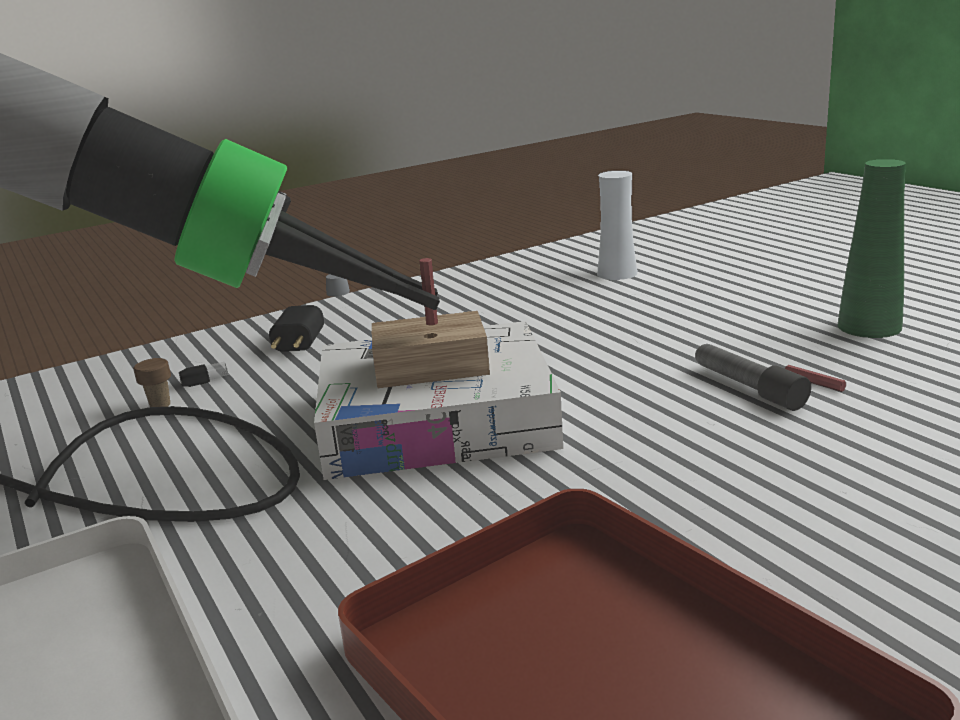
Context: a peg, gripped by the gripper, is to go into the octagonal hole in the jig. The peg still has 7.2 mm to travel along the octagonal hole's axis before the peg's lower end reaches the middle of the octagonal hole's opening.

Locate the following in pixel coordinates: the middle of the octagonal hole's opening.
(430, 335)
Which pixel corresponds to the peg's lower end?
(432, 323)
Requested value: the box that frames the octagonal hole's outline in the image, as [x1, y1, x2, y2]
[423, 333, 437, 338]
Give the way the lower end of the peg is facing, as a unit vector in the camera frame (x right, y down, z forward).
[0.08, 0.91, 0.40]
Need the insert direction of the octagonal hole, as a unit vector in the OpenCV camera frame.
[0.08, 0.92, 0.39]
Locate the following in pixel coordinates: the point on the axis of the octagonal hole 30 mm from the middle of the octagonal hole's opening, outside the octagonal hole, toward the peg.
(425, 291)
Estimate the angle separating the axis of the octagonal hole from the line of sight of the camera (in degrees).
69 deg
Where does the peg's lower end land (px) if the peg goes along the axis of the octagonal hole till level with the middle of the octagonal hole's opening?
(433, 333)
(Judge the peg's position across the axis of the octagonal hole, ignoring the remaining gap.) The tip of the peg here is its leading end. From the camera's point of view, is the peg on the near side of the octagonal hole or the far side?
The far side.
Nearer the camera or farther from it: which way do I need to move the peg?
Nearer the camera.
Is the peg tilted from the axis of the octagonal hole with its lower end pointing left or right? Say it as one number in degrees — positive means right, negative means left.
0
